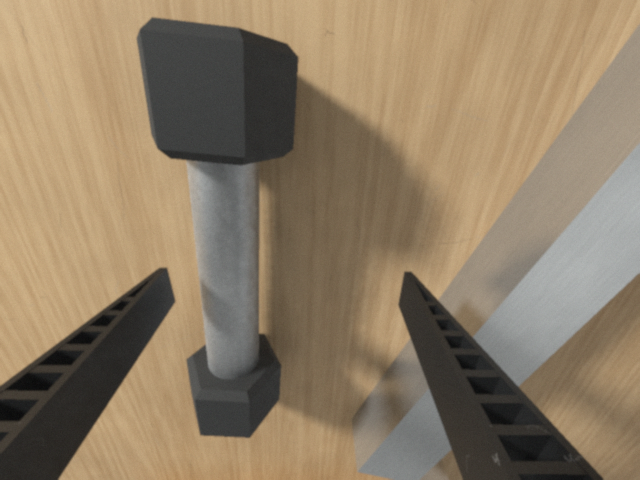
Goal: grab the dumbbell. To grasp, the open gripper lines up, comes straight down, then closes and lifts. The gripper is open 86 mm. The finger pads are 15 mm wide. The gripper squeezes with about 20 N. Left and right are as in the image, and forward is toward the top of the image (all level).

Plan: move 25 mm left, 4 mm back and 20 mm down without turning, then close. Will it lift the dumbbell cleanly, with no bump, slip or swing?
Yes

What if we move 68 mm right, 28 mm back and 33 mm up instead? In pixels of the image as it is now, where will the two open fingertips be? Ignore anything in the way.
(360, 419) and (627, 421)

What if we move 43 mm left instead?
(54, 285) and (286, 289)

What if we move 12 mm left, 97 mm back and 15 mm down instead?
(202, 410) and (353, 411)

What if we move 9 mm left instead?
(147, 285) and (376, 288)

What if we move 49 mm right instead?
(303, 284) and (529, 287)

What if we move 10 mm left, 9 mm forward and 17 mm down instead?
(159, 242) and (369, 245)
